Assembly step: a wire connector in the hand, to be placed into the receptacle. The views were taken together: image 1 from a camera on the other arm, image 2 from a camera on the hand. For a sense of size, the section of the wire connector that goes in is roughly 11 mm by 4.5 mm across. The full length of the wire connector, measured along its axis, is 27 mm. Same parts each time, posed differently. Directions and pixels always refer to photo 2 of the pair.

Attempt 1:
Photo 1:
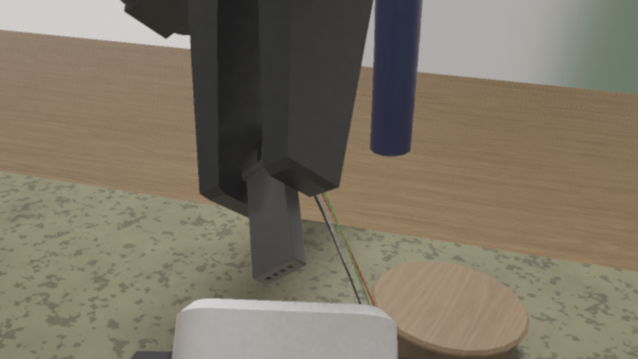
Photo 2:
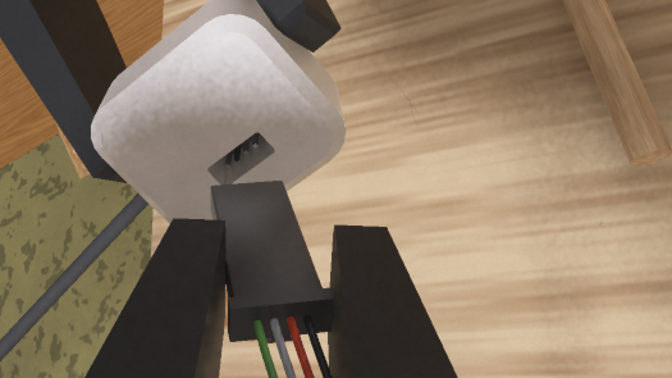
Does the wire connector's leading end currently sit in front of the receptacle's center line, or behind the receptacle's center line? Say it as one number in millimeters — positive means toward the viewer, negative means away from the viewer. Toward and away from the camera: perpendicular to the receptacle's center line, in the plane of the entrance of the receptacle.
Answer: 1
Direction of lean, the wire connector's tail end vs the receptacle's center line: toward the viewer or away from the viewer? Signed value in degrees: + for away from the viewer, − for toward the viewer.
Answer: 0.8
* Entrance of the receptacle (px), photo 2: x=240, y=160

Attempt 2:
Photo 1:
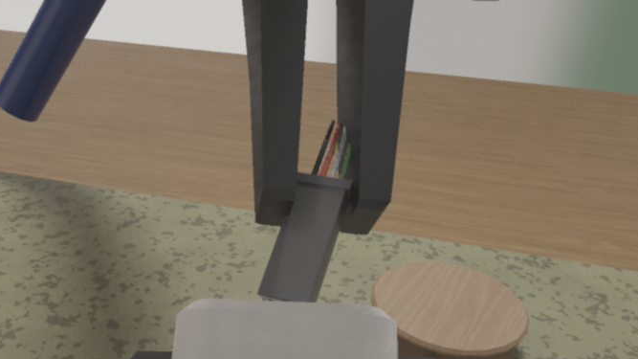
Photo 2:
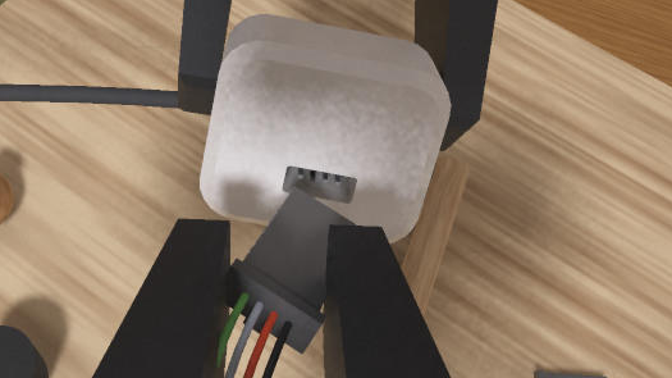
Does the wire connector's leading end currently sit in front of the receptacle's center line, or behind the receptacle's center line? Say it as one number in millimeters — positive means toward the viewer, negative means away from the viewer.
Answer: -2
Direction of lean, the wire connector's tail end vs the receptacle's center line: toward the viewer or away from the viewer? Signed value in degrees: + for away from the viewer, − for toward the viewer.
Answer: -7.9
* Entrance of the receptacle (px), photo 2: x=319, y=184

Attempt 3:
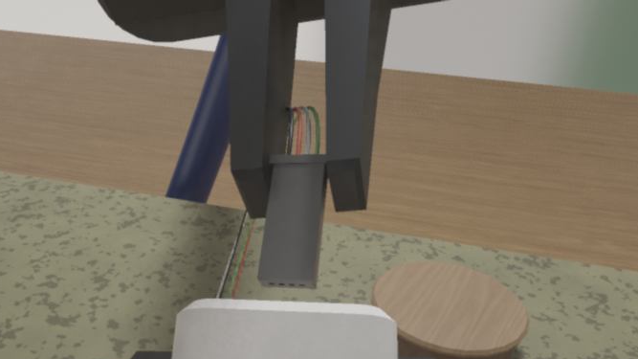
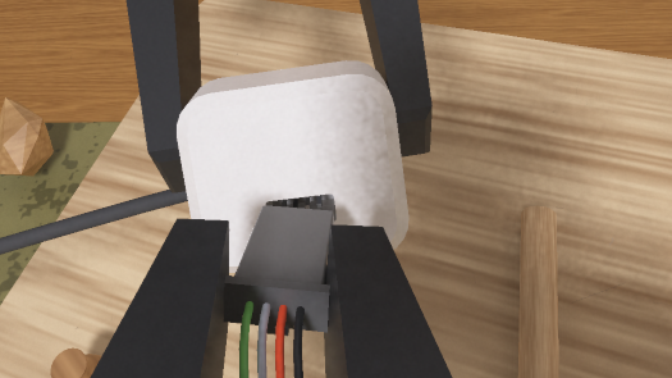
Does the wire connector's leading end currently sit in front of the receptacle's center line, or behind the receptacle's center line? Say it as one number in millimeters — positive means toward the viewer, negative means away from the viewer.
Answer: 2
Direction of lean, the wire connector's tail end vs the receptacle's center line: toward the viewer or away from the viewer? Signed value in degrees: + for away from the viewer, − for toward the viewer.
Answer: 0.8
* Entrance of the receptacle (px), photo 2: x=301, y=211

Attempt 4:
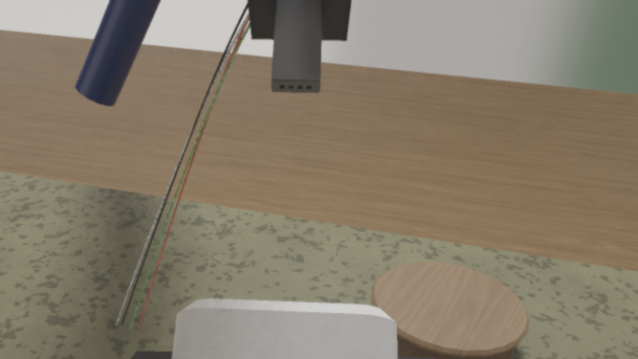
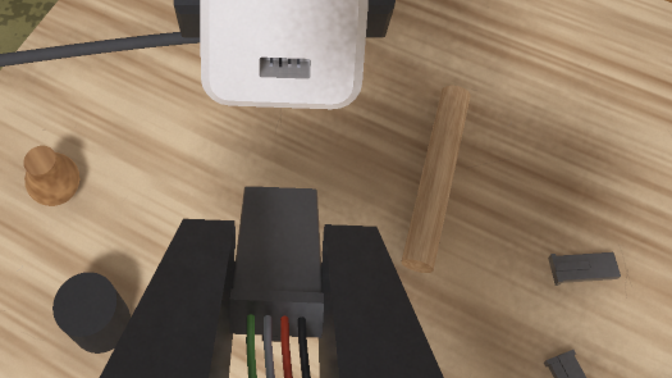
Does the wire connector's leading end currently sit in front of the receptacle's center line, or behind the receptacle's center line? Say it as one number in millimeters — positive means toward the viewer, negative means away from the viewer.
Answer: 0
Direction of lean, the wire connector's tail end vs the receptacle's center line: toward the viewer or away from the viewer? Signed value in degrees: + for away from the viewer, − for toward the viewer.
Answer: 0.0
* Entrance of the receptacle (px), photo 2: x=284, y=68
